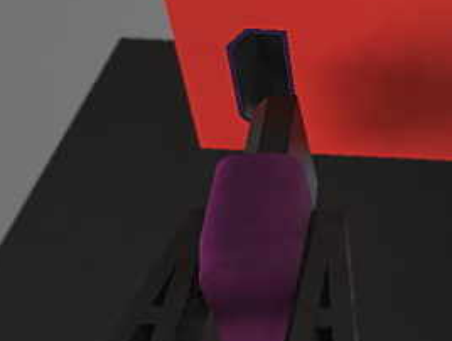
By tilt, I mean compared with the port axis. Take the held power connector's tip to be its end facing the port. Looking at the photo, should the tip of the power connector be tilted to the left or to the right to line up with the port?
To the right.

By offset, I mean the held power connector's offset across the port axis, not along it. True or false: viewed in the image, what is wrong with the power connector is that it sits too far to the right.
True

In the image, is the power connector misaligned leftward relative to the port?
No

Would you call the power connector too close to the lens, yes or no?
No

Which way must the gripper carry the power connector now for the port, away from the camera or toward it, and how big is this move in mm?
Toward the camera, 3.2 mm.

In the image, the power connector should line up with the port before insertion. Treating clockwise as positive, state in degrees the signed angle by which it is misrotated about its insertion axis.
-4°
